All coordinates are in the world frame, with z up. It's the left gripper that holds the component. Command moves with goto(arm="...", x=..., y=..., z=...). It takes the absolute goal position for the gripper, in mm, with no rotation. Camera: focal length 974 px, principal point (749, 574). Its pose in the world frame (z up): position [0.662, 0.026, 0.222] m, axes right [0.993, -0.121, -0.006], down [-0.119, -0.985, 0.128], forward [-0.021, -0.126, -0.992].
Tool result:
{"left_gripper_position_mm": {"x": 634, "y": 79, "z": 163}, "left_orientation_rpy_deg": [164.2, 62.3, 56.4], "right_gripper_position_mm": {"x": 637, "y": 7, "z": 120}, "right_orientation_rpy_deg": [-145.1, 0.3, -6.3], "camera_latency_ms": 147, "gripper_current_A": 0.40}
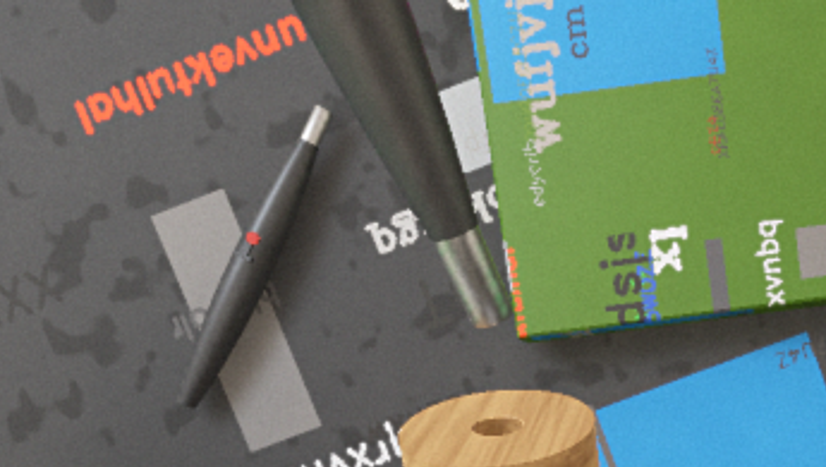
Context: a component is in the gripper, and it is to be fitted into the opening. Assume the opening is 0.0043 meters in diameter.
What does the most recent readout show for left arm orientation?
[164.2, 62.3, 56.4]
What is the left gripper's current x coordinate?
634
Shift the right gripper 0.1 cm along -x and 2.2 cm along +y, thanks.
goto(arm="right", x=636, y=29, z=120)
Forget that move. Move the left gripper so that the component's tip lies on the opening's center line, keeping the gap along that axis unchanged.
goto(arm="left", x=633, y=79, z=163)
